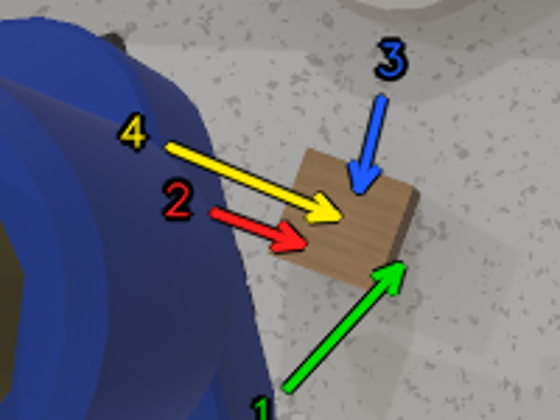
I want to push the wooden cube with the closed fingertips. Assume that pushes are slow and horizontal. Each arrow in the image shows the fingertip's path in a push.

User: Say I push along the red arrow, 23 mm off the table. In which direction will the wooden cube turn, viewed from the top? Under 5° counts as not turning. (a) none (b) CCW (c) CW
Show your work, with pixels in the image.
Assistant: The push goes from (214, 212) to (300, 244).
In the image, it goes mostly right.
The center of mass is at (348, 222). Projected to the push's height, it's at (344, 221).
The push's line passes below the center of mass.
Pushing right, below the center of mass, turns it counterclockwise.
Answer: b
